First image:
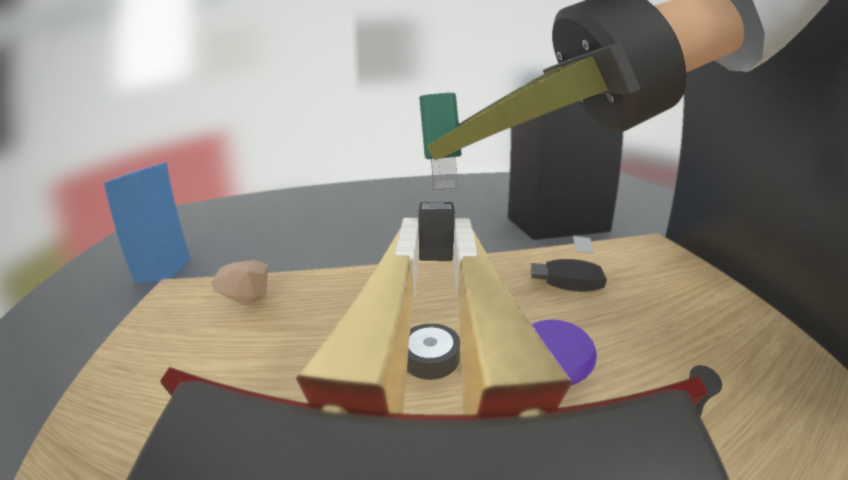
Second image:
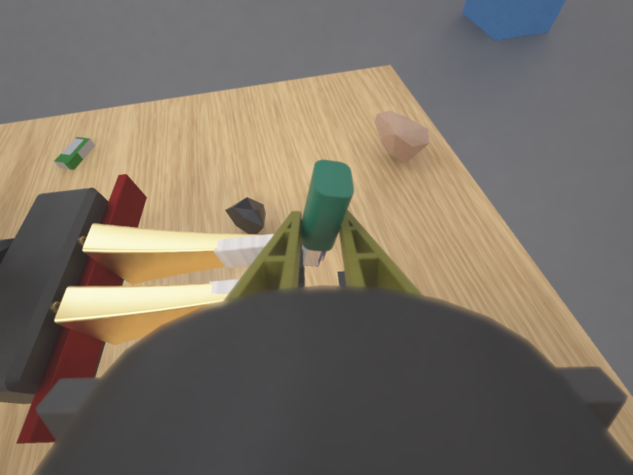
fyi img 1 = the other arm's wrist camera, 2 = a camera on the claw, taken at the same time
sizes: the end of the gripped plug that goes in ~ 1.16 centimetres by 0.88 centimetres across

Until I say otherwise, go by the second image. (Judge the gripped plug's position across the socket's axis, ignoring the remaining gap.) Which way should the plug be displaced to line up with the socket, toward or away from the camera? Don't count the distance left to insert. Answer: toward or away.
away
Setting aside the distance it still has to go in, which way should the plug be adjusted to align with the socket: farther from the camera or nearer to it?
Farther
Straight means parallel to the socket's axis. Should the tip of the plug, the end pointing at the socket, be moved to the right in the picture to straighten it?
Yes
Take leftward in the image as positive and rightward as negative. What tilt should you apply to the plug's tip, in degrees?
-12°
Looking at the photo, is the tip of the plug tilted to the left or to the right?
To the left.
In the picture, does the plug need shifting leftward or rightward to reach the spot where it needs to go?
It needs shifting leftward.
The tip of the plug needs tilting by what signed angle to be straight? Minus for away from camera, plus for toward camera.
-4°
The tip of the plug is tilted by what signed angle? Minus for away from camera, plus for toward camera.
+4°
